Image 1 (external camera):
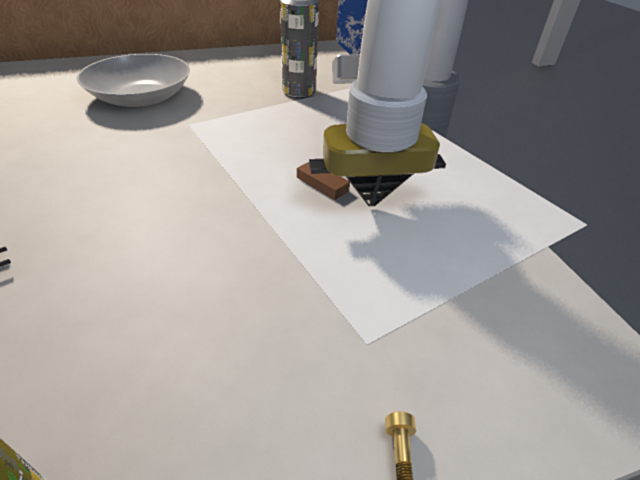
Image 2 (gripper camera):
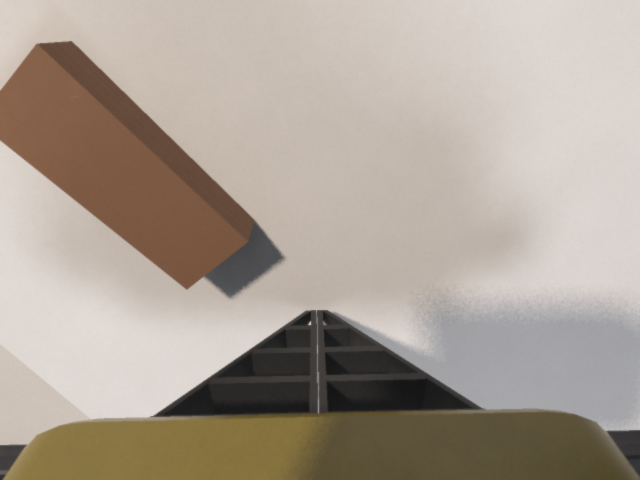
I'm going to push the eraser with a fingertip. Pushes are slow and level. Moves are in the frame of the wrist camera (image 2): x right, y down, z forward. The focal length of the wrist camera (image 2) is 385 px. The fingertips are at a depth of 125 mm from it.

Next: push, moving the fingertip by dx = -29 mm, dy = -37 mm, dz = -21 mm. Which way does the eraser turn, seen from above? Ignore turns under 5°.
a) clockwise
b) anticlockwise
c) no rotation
b

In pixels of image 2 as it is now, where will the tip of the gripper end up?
(207, 192)
